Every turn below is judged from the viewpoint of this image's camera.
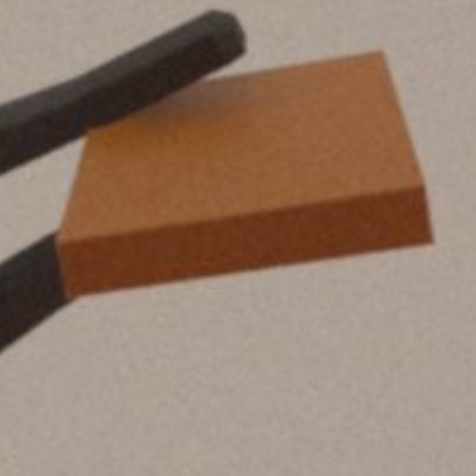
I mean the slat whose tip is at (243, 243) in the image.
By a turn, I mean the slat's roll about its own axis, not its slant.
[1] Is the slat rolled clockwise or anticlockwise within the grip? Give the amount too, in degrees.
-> 17° clockwise
